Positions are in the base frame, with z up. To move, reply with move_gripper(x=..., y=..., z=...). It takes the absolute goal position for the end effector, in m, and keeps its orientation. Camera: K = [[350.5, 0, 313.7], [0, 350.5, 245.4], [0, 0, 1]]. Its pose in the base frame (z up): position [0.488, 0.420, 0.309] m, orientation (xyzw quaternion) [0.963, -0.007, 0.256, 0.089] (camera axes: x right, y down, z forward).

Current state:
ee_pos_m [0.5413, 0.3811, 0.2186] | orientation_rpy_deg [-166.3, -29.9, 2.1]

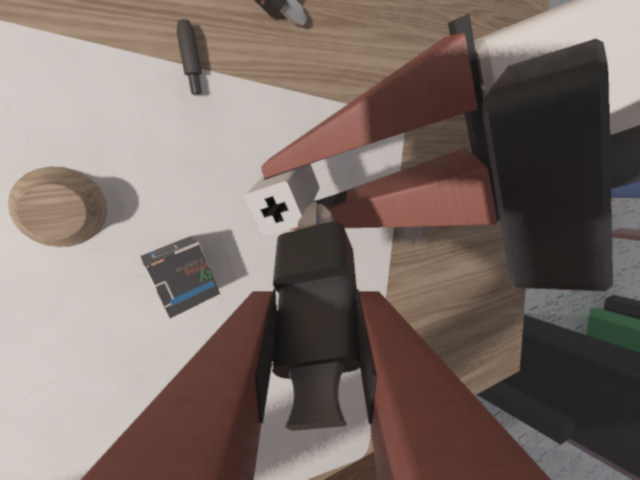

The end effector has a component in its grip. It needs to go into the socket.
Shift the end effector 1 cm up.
move_gripper(x=0.5413, y=0.3811, z=0.2286)
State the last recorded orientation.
[-166.3, -29.9, 2.1]
